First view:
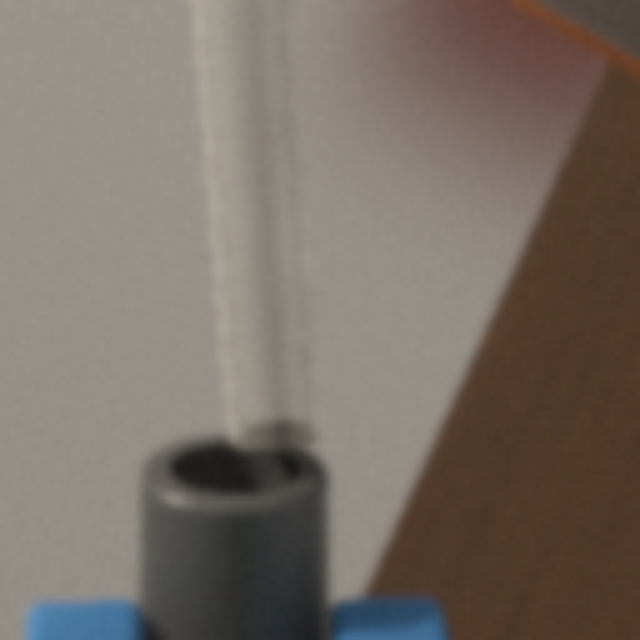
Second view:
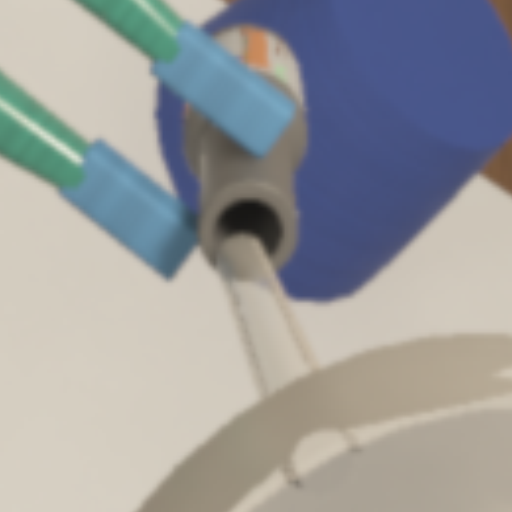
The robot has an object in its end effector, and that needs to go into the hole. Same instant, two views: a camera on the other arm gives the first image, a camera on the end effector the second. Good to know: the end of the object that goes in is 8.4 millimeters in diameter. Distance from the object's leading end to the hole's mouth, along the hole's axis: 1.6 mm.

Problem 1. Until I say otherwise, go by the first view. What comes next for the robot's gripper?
Swing the object's tail end 5° right and 9° toward the camera, pivoting on its leading end. Move the object 3.0 mm left and 1.1 mm toward the camera. Then push it straight in.
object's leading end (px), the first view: [275, 440]
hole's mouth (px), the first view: [234, 468]
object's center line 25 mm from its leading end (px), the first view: [248, 83]
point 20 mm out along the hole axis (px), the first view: [235, 182]
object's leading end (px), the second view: [239, 259]
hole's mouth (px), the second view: [248, 232]
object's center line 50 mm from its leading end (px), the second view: [322, 463]
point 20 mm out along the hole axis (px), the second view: [250, 294]
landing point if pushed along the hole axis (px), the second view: [239, 254]
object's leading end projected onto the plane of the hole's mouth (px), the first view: [275, 462]
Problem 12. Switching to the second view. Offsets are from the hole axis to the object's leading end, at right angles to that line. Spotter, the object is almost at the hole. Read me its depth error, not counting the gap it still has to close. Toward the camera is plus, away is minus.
-2.9 mm
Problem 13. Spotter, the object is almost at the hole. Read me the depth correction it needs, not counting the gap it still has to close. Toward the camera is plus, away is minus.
+2.9 mm
